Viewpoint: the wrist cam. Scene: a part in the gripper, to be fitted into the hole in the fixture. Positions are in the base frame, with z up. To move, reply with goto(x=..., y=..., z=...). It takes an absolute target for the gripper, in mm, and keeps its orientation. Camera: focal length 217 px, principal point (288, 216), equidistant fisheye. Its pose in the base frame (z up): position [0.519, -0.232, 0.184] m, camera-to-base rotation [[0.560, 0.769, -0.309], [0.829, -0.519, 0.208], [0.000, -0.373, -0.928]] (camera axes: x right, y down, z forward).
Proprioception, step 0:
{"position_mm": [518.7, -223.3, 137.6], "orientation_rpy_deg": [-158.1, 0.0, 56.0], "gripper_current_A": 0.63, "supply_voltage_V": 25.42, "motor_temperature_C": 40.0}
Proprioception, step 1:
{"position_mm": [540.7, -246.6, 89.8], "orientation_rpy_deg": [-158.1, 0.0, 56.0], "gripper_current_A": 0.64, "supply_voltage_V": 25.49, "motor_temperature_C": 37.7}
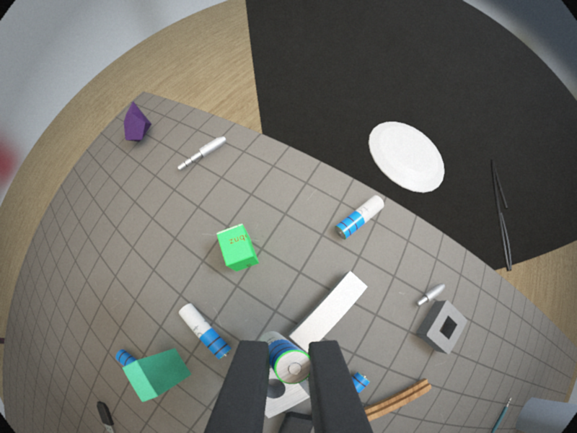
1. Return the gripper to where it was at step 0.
goto(x=518.7, y=-223.3, z=137.6)
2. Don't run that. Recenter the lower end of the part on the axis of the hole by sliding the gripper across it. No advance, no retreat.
goto(x=569.0, y=-265.3, z=89.8)
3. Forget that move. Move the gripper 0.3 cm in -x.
goto(x=537.7, y=-246.6, z=89.8)
